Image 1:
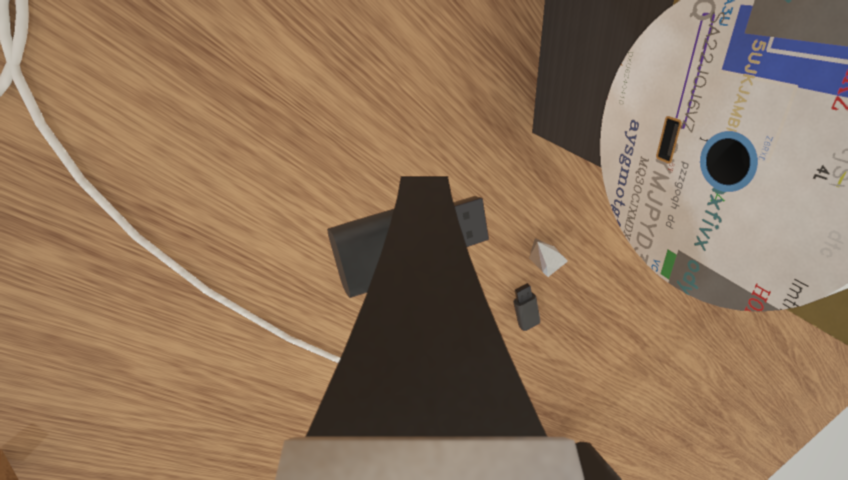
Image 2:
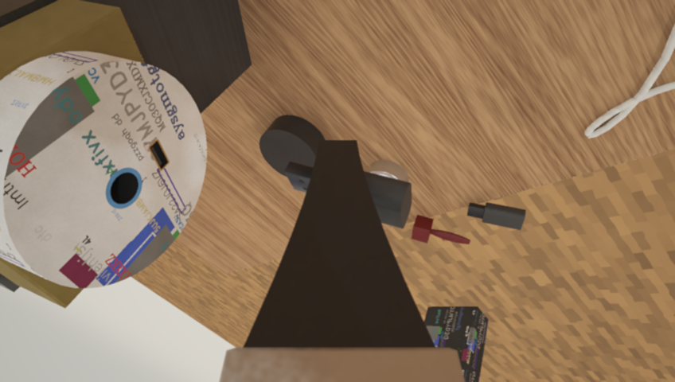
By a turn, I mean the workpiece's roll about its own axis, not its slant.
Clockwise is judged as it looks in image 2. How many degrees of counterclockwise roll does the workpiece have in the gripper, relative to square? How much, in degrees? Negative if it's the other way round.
23

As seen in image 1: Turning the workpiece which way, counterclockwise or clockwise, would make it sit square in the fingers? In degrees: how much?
23° clockwise

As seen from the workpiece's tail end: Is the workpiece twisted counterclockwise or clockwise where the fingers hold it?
counterclockwise

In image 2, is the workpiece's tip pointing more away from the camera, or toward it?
away

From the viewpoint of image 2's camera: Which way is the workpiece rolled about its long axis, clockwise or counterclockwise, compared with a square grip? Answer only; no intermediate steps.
counterclockwise
